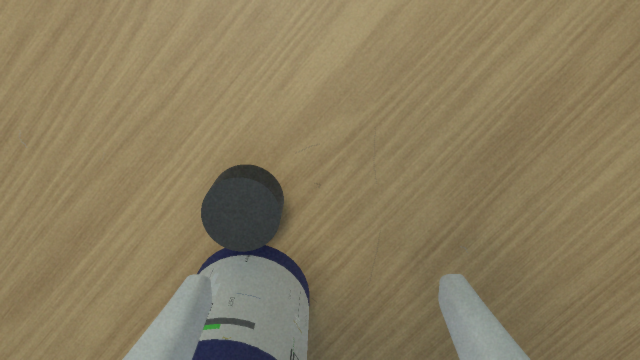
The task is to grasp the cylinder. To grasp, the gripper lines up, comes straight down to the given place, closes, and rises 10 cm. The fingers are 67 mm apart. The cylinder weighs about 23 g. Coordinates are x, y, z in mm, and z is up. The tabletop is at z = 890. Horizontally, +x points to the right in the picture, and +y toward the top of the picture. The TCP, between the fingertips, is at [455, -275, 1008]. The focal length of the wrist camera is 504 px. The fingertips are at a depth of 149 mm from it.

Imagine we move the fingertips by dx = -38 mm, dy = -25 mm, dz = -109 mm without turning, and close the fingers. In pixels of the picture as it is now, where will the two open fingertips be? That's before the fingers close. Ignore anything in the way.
[185, 224] and [315, 223]

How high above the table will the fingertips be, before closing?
9 mm

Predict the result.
It's held firmly, and lifts cleanly.

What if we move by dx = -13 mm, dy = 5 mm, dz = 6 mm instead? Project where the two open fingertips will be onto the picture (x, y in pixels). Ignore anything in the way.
[158, 285] and [398, 284]

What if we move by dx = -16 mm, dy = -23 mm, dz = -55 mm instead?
[204, 271] and [367, 271]
